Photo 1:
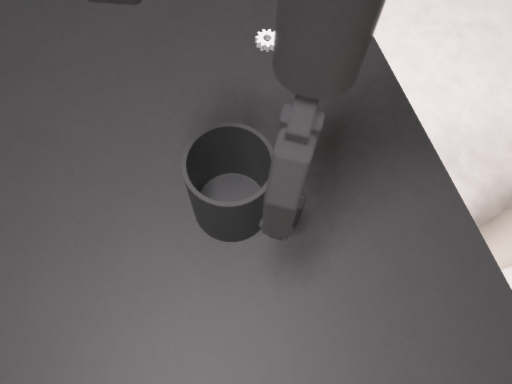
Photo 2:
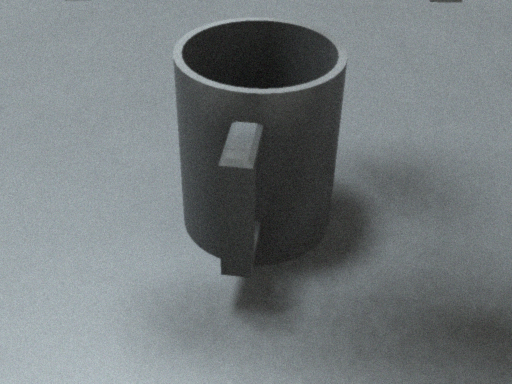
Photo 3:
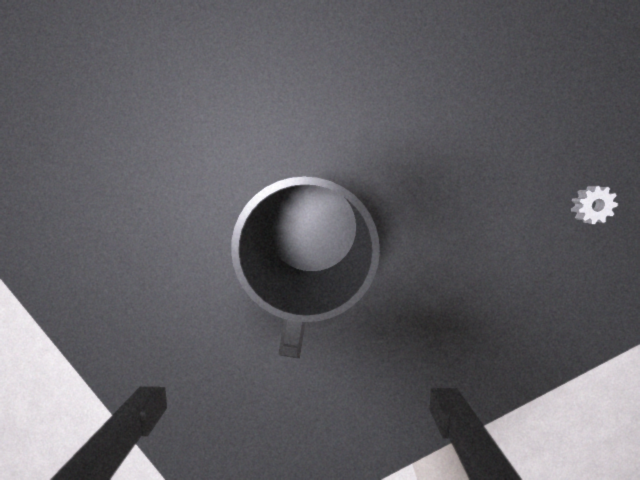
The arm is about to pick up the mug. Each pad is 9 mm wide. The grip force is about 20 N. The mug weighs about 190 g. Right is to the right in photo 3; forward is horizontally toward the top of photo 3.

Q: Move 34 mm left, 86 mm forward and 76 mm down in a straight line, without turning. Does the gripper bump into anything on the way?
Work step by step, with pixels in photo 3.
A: Path of the gripper's tip: (297, 398) to (245, 174)
Height above the table: 128 mm to 52 mm
After 66 mm, a finger hits the mug at (371, 245).
Answer: Yes.
